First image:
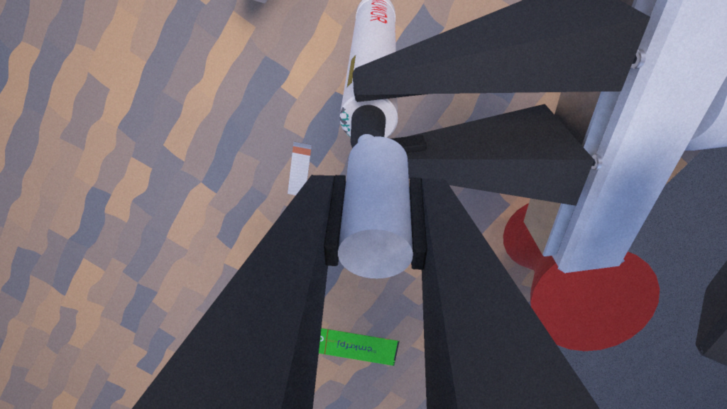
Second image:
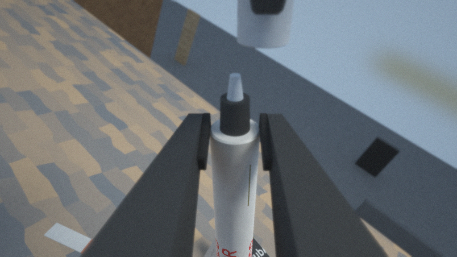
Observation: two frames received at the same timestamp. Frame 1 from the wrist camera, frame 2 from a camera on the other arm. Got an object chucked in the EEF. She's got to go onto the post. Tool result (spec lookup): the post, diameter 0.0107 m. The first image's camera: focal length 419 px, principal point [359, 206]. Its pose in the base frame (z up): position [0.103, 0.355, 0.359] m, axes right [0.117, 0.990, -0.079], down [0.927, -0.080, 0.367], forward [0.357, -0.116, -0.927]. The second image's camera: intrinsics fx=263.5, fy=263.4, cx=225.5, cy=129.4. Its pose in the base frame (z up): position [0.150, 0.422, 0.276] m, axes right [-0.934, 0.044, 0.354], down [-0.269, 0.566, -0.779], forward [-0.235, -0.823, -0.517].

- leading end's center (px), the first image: [378, 160]
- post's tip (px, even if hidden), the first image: [366, 158]
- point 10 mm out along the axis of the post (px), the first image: [364, 181]
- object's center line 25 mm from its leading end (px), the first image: [375, 236]
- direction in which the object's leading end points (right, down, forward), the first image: [0.05, -0.68, 0.73]
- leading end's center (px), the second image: [262, 41]
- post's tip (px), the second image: [235, 74]
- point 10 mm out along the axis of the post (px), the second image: [235, 42]
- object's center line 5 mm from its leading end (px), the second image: [264, 21]
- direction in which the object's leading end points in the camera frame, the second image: [0.01, 0.83, 0.55]
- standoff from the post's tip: 11.2 mm
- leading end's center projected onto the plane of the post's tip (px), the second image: [260, 79]
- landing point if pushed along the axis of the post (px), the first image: [378, 134]
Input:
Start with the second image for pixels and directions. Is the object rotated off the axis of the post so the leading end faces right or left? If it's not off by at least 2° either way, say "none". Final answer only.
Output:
none
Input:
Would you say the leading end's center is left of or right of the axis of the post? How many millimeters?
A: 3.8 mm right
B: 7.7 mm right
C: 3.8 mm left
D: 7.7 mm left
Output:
B
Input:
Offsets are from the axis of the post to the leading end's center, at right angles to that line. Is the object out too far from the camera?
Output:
No
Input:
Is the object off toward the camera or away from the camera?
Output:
toward the camera
